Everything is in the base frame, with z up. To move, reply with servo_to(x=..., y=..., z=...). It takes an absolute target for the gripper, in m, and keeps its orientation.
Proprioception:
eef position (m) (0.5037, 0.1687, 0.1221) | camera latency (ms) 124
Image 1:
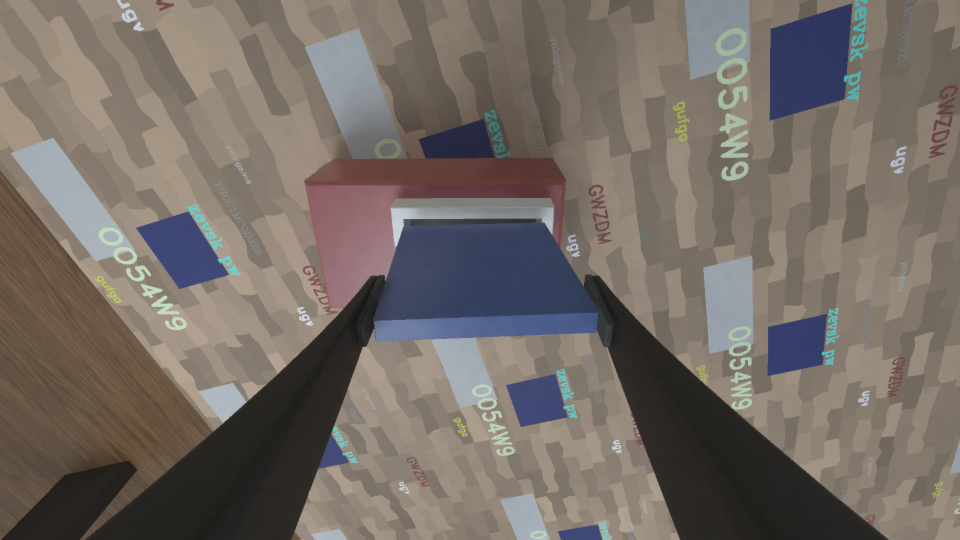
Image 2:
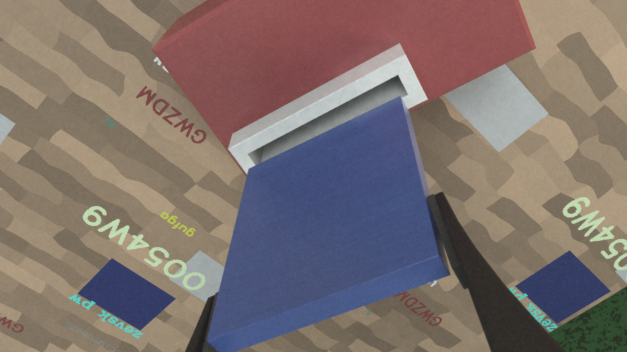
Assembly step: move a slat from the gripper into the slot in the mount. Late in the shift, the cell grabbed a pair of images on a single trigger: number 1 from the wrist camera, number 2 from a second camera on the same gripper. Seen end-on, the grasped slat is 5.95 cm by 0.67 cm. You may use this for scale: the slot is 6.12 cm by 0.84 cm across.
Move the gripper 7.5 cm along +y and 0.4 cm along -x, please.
servo_to(x=0.4997, y=0.2437, z=0.1221)
